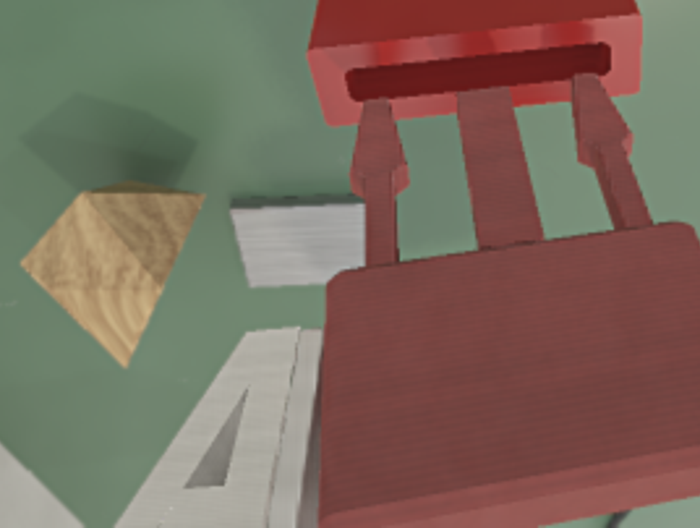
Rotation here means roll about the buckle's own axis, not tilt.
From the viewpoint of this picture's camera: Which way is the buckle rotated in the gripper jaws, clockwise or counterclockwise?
clockwise
